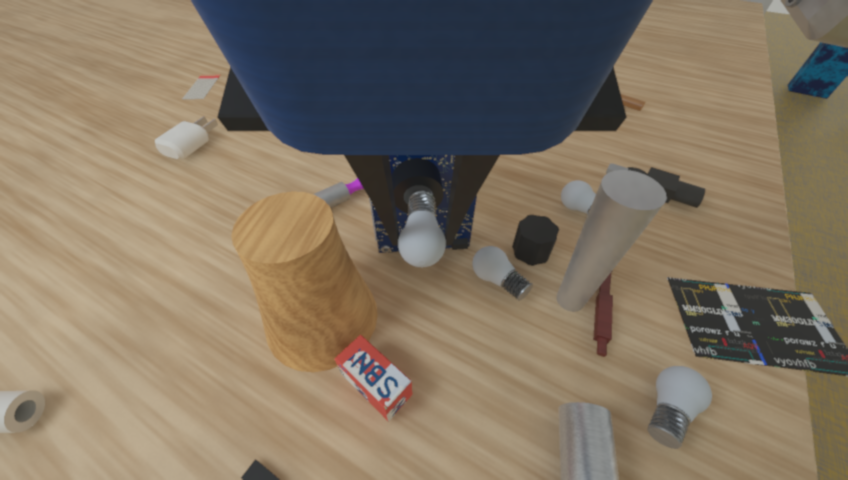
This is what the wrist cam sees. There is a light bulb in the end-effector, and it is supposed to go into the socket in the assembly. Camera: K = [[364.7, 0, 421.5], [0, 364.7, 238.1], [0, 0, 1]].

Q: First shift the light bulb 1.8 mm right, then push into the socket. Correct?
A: No. That move goes the wrong way. Tilt the light bulb's tail end 5 deg right and 3 deg closer to the camera, pivoting on its leading end. Shift the light bulb 1.8 mm left. Then guide it straight in.
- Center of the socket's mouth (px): [418, 196]
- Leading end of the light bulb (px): [421, 199]
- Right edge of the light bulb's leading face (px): [434, 199]
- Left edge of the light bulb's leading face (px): [409, 200]
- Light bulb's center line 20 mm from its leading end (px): [421, 229]
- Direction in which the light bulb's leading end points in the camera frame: [0.00, -0.79, 0.61]
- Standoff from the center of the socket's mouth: 3.4 mm
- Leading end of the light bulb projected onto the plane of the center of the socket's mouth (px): [421, 195]
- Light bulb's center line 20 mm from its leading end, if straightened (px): [425, 227]
